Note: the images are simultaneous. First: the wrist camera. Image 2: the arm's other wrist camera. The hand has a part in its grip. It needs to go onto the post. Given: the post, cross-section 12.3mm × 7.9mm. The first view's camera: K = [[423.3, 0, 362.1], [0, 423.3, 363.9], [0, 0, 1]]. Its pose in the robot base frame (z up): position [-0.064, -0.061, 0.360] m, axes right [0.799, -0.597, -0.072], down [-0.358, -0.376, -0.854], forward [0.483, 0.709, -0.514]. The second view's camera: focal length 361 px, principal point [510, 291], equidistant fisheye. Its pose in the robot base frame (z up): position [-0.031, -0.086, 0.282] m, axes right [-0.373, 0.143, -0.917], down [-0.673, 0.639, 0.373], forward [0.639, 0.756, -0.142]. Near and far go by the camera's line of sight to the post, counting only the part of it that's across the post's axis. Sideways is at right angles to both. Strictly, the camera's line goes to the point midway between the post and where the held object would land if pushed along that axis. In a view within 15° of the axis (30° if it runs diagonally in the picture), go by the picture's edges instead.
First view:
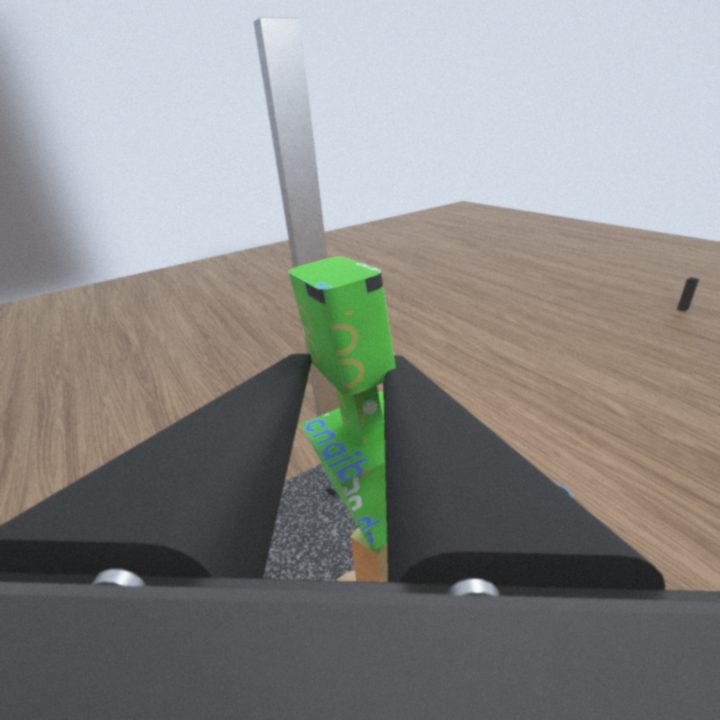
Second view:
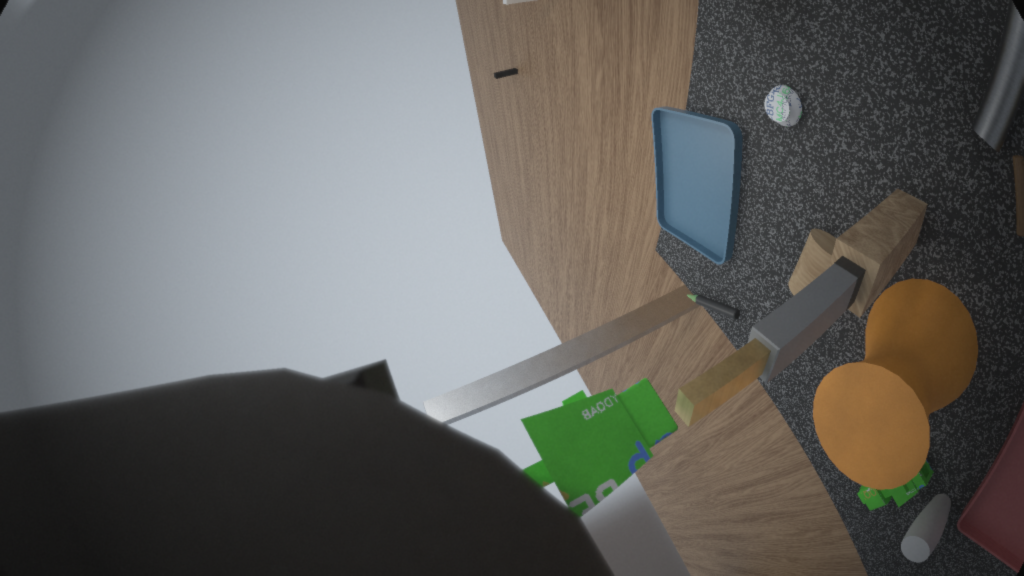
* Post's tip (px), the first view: [370, 537]
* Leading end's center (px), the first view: [381, 515]
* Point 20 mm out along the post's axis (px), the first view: [366, 497]
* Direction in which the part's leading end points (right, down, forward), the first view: [0.17, 0.88, 0.45]
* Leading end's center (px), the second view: [654, 409]
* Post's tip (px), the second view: [683, 408]
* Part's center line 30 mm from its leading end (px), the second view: [569, 460]
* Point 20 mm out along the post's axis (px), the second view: [630, 439]
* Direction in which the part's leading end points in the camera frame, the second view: [0.88, -0.46, 0.08]
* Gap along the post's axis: 9 mm
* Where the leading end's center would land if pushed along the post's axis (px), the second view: [676, 395]
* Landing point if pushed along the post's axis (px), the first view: [382, 531]
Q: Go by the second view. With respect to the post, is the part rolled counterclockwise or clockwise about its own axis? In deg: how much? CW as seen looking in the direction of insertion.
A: Clockwise, 24 degrees
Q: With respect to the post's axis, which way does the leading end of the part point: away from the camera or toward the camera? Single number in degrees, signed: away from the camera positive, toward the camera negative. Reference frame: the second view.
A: -6
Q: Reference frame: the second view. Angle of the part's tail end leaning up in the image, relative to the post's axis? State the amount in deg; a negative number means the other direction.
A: -3
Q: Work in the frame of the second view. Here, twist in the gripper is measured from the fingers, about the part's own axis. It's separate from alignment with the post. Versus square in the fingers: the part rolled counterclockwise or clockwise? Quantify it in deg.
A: Counterclockwise, 28 degrees
